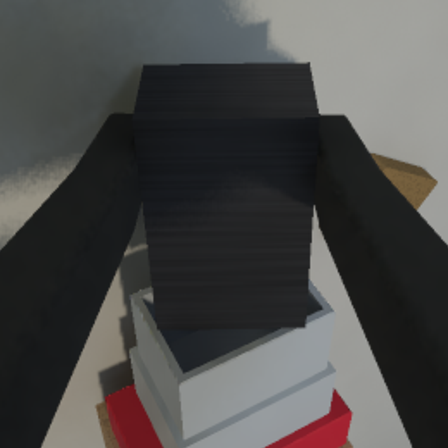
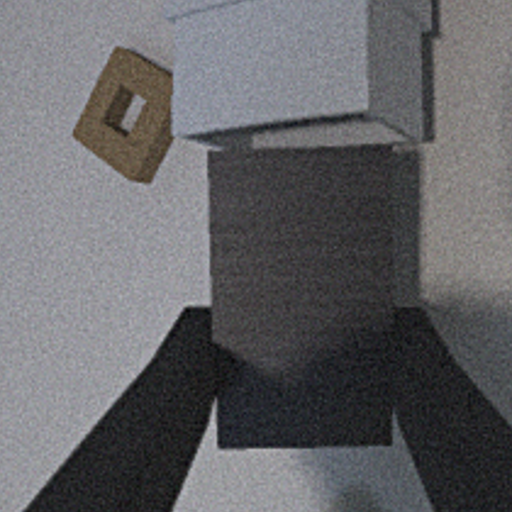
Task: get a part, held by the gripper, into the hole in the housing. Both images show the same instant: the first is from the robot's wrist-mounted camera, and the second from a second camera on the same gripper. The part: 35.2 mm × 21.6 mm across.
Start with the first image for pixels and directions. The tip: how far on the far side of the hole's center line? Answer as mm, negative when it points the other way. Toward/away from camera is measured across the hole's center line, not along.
-0.4
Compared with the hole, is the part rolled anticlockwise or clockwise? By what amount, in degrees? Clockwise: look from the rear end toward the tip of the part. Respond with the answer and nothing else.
28.1° clockwise
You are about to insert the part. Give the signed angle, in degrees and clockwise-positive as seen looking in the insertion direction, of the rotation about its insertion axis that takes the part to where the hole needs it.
-28.1°
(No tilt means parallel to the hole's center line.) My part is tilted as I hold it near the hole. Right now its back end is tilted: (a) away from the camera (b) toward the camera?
a
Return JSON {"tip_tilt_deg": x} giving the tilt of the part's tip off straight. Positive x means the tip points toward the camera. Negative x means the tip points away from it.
{"tip_tilt_deg": 5.5}
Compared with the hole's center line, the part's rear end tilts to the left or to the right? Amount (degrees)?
1.0° left
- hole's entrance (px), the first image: (231,302)
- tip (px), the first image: (231,295)
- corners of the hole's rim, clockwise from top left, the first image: (140,296), (272,242), (323,308), (183,373)
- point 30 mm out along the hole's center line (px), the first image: (231,220)
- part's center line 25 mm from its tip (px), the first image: (229,219)
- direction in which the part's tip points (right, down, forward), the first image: [0.01, 0.80, 0.60]
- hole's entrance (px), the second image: (299,136)
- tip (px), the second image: (299,152)
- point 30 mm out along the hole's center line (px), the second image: (299,281)
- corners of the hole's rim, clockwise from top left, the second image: (186,136), (361,113), (409,140), (251,155)
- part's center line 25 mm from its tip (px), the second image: (301,273)
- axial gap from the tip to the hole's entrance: 3.5 mm
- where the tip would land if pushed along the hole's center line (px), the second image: (299,136)
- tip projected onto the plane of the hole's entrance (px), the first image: (231,304)
